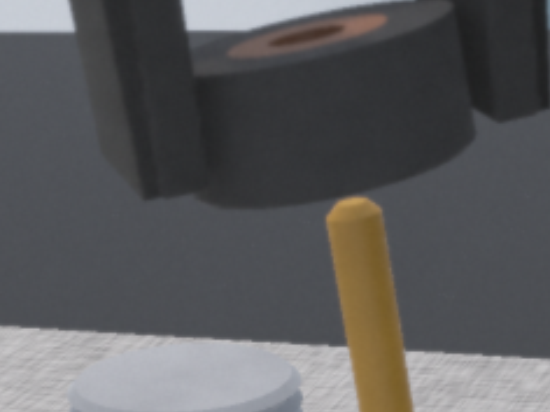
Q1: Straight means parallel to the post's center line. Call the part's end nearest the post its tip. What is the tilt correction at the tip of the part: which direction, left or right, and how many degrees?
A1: Left, 2°
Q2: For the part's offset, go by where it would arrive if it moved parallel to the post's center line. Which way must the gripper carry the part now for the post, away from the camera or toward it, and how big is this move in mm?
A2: Away from the camera, 45.1 mm.
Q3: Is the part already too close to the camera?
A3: Yes
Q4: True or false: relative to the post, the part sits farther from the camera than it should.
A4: False
